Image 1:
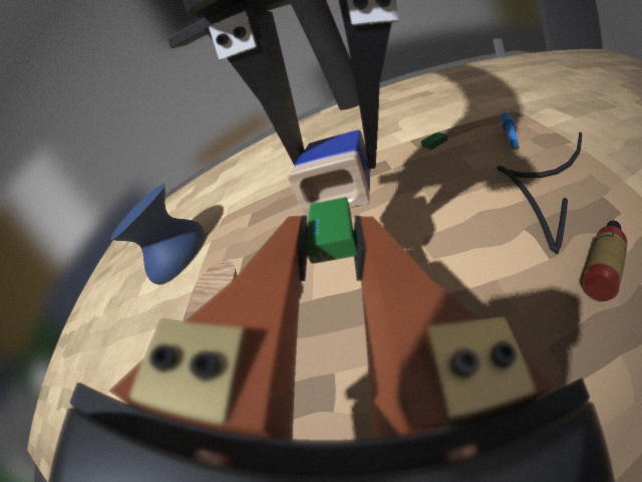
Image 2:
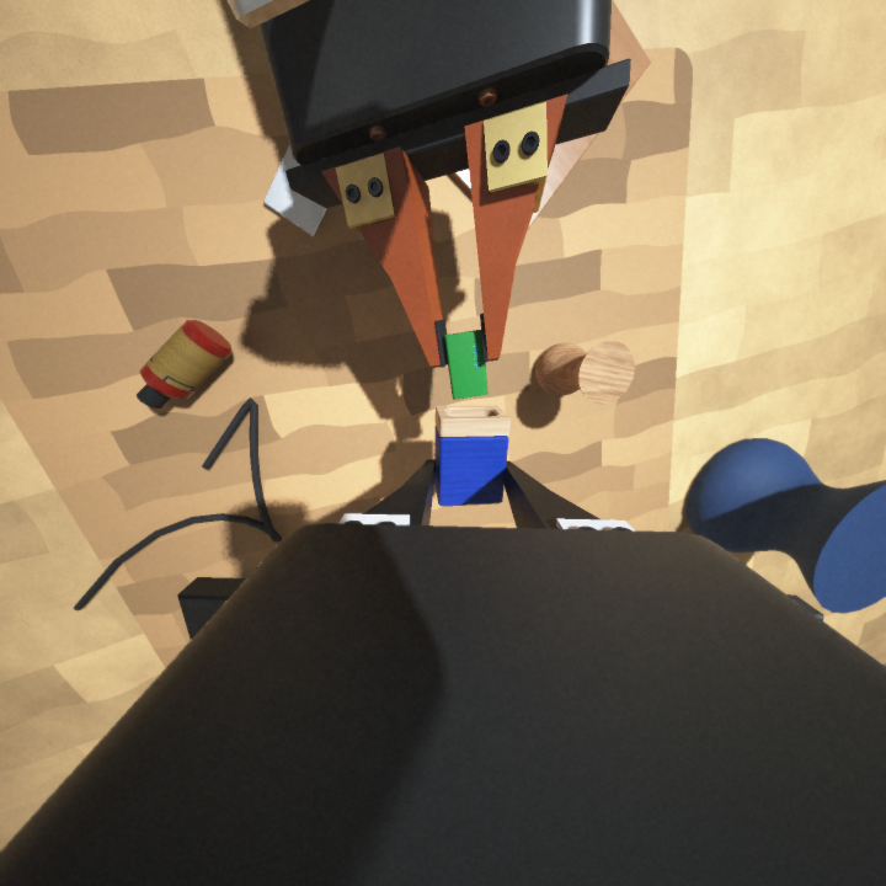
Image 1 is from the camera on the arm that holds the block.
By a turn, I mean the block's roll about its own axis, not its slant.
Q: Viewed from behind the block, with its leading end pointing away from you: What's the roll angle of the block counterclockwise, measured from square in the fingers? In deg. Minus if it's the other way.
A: 14
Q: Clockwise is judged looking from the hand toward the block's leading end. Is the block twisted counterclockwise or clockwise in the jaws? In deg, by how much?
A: counterclockwise, 14 deg
